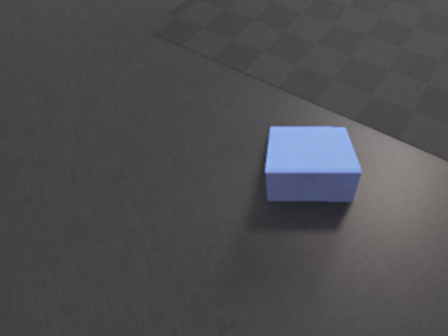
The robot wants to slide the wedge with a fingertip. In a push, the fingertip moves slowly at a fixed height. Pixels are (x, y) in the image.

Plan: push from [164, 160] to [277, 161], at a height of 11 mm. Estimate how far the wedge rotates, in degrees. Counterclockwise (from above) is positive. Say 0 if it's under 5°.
0
